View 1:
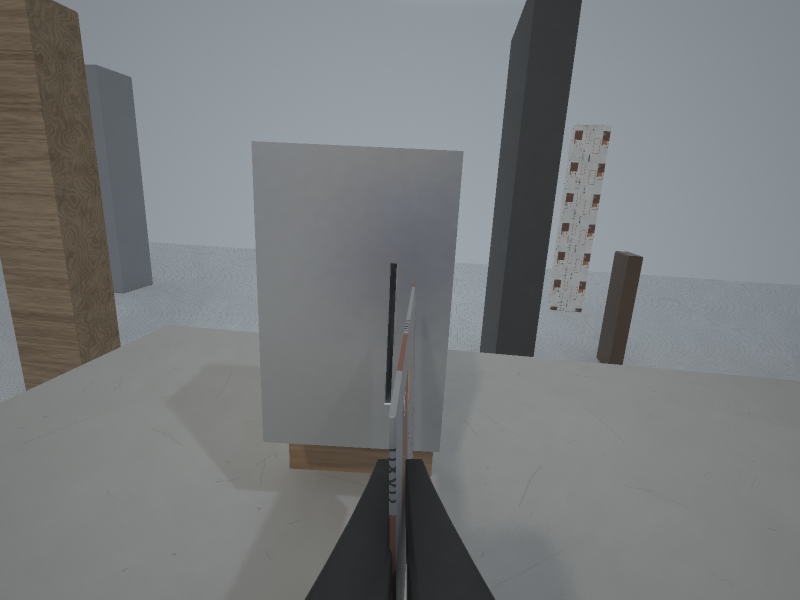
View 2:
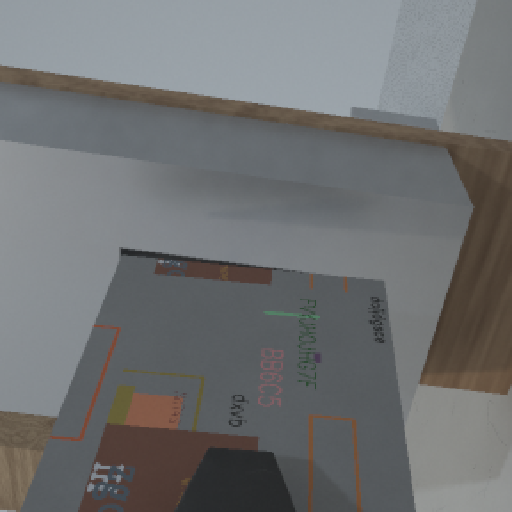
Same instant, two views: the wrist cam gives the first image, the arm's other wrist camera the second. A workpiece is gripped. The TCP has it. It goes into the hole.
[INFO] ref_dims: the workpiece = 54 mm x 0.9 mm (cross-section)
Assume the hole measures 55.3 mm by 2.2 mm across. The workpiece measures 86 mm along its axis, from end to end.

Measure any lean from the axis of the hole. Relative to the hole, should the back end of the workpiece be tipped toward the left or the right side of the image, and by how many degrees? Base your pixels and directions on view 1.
Toward the right side, 2 degrees
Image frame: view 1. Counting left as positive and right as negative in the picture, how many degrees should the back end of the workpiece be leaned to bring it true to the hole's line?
-2°
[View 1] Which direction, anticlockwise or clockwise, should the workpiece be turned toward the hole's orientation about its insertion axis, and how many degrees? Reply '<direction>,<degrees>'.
clockwise,3
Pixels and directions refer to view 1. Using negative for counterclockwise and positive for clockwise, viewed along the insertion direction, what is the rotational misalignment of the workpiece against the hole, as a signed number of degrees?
-3°
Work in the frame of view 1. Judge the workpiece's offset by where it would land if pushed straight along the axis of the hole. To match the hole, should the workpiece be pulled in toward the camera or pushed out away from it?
Pulled in
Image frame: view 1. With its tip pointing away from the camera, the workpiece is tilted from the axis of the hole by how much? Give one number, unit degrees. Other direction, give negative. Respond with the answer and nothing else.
+1
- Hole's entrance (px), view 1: [390, 336]
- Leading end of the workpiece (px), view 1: [413, 361]
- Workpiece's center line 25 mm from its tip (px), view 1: [410, 394]
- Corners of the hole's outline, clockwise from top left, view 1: [390, 264], [396, 264], [390, 403], [384, 403]
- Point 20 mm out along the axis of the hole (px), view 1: [387, 357]
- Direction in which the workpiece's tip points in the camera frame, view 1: [0.07, -0.24, 0.97]
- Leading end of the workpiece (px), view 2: [253, 269]
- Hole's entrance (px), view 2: [241, 269]
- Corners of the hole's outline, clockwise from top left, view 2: [121, 249], [360, 280], [358, 289], [121, 258]
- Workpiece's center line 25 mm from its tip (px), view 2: [245, 337]
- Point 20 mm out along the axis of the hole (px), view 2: [236, 313]
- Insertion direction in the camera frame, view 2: [0.02, -0.65, 0.76]
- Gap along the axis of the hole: 16.5 mm
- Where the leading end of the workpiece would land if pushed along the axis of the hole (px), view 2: [256, 235]
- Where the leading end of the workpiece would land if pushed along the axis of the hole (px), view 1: [413, 344]
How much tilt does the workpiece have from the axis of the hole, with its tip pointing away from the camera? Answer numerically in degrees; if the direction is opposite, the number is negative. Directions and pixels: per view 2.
-2
